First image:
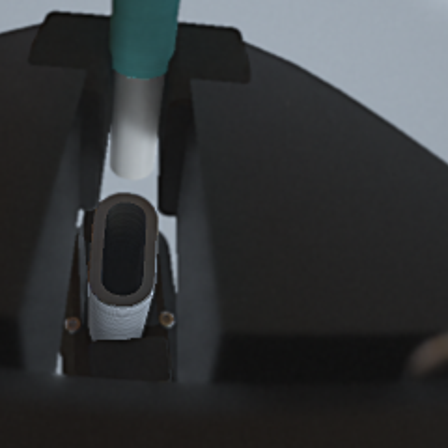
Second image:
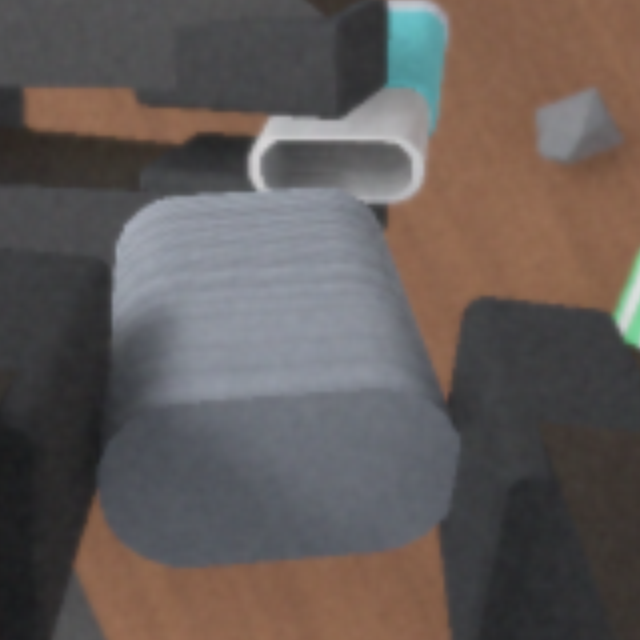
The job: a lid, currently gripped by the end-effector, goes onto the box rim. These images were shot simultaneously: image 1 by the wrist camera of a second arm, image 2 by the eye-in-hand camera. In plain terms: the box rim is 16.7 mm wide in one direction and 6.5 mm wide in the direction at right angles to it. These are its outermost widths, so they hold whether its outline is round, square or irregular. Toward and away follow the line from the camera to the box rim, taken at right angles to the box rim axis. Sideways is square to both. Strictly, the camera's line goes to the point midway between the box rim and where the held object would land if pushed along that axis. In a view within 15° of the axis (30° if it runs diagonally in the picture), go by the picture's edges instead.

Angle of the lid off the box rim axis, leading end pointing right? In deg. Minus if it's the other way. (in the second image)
-11.5

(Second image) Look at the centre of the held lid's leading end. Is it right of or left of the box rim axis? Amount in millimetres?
Left, 4.3 mm

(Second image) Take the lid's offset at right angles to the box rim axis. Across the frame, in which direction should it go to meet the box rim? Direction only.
right

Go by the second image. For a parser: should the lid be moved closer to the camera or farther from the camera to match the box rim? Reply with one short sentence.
It should be moved closer to the camera.

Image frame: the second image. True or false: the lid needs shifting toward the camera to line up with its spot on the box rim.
True

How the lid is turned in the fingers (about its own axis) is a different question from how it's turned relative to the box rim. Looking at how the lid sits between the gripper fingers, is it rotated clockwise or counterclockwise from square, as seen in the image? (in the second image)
Counterclockwise

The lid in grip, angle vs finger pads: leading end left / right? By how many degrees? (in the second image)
Left, 6.9°
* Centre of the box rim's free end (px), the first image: (133, 136)
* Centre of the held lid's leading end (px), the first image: (124, 247)
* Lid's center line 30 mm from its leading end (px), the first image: (117, 299)
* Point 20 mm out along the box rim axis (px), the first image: (127, 216)
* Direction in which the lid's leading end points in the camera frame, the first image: [0.16, -0.56, -0.81]
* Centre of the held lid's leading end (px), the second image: (250, 257)
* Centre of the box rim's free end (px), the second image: (335, 168)
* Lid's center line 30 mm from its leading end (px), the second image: (276, 446)
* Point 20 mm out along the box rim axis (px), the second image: (311, 243)
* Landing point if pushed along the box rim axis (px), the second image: (287, 169)
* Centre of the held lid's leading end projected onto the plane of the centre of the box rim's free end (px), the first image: (130, 160)

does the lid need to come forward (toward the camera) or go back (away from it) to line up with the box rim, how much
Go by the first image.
back, 4.7 mm

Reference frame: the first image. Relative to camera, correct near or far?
Far

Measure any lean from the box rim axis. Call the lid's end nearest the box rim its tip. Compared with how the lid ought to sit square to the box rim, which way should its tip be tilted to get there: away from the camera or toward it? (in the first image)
Away from the camera

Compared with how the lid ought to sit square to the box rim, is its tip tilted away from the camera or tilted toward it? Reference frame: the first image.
Toward it
